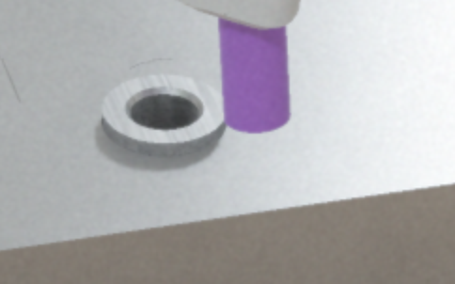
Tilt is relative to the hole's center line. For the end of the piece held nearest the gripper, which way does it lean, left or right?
left

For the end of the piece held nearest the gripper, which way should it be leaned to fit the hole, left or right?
right

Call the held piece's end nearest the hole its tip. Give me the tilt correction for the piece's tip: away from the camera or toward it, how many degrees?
Away from the camera, 3°

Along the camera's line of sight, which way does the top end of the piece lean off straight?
Away from the camera

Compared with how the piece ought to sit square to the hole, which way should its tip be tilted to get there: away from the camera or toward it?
Away from the camera

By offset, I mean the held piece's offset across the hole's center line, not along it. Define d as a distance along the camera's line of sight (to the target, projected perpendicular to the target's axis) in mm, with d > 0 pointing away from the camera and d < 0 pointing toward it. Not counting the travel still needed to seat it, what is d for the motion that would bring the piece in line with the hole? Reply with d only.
12.3

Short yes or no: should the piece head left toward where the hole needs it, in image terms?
Yes

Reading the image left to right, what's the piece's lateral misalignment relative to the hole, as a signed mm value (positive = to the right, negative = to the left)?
+11.1 mm

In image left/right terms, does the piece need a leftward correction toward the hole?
Yes
